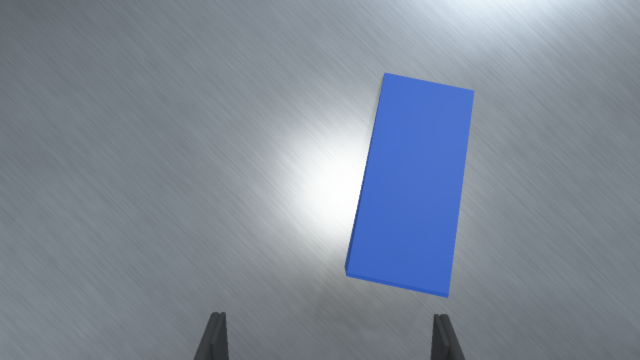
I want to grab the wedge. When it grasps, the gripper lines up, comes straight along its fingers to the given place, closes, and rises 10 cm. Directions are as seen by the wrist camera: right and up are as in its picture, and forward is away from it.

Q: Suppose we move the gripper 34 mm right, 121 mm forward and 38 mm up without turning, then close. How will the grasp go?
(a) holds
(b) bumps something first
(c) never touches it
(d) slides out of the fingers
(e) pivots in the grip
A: b
